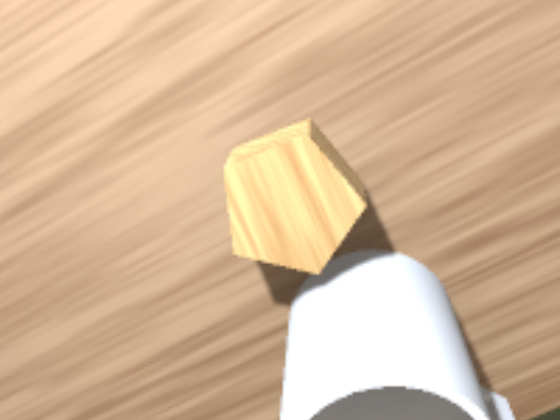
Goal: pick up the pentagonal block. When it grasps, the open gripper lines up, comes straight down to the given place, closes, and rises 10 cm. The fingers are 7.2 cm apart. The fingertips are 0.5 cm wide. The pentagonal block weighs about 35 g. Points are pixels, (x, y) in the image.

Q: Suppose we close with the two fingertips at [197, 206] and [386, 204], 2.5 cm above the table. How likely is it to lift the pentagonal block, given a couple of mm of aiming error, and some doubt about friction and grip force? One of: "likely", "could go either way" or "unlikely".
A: likely
